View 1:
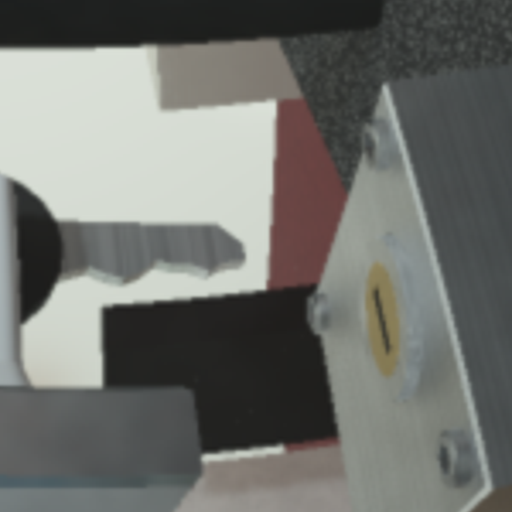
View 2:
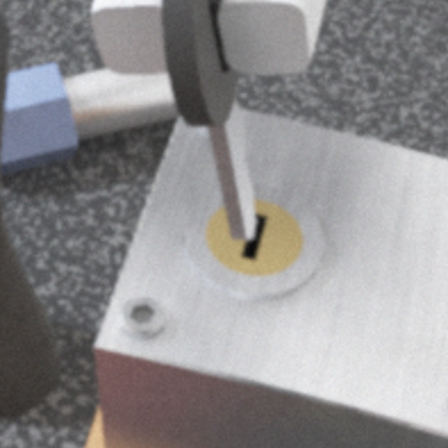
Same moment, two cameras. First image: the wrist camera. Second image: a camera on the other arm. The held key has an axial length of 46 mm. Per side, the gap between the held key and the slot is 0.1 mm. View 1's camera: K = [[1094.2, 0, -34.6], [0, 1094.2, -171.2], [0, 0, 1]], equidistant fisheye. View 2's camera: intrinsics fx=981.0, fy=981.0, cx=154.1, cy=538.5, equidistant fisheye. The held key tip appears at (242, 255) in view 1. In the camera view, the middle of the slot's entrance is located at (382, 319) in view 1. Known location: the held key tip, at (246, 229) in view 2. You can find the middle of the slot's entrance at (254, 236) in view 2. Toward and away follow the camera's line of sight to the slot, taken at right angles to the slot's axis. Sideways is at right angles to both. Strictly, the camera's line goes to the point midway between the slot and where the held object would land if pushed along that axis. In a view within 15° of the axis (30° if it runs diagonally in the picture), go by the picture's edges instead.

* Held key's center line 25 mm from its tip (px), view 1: (45, 252)
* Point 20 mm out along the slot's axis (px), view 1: (221, 340)
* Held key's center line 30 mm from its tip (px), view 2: (212, 51)
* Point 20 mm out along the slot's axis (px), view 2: (268, 146)
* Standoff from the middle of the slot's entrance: 15.9 mm
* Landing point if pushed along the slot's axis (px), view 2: (237, 297)
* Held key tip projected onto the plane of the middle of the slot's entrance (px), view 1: (364, 240)
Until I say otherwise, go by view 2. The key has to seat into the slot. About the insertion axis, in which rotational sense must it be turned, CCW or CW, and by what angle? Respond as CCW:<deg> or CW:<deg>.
CW:5.0
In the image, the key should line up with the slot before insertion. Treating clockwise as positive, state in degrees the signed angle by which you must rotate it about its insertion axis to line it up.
+5.0°
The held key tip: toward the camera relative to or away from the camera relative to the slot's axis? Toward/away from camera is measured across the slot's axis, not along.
Toward
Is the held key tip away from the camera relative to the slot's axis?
No
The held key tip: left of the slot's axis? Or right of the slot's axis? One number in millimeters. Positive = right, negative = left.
-1.2
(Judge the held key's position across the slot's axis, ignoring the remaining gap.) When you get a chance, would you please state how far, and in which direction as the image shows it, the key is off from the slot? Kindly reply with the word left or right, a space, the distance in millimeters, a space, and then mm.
left 1.2 mm
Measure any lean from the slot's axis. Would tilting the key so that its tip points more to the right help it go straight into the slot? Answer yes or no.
no
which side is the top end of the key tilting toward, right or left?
left
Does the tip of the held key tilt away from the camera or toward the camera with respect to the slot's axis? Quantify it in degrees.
Toward, 1.1°
